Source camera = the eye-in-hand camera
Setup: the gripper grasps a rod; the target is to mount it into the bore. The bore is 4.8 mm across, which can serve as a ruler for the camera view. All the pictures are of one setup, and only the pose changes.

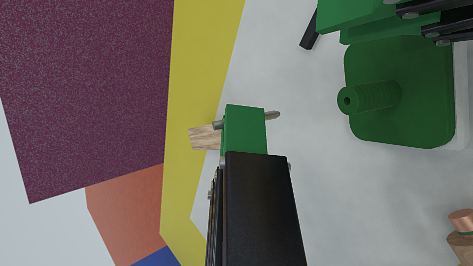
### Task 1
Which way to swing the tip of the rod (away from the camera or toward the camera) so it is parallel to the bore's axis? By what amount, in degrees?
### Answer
0.0°
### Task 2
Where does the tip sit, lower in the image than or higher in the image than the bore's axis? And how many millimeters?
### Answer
0.0 mm
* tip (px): [279, 113]
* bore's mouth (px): [346, 101]
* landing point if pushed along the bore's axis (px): [346, 101]

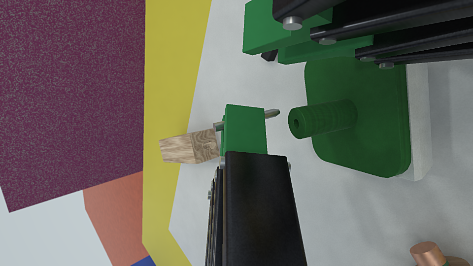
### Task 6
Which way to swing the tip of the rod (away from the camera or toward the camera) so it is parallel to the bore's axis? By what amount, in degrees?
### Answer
toward, 0.7°
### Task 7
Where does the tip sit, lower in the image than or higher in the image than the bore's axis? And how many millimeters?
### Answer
higher, 7.8 mm
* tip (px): [278, 111]
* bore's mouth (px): [296, 123]
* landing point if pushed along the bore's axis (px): [289, 109]

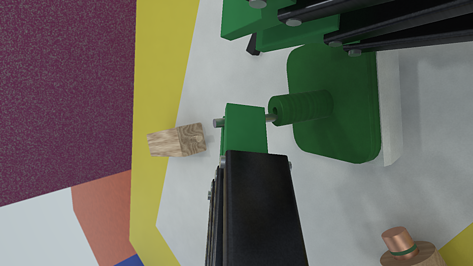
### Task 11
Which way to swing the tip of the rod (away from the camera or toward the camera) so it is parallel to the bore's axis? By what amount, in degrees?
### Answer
toward, 5.8°
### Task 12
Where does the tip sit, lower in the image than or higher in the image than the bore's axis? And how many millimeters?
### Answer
lower, 3.1 mm
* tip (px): [276, 117]
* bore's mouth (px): [274, 111]
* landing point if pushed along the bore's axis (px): [277, 117]

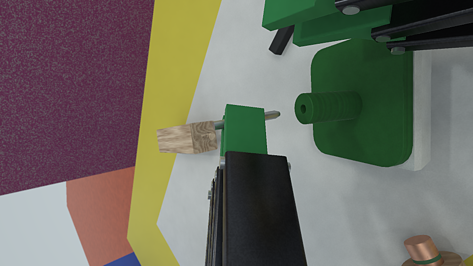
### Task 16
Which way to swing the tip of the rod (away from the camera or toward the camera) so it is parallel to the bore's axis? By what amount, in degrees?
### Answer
away, 1.8°
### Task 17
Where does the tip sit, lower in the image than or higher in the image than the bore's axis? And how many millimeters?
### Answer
lower, 1.4 mm
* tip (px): [279, 113]
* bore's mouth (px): [302, 108]
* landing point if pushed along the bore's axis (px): [300, 111]
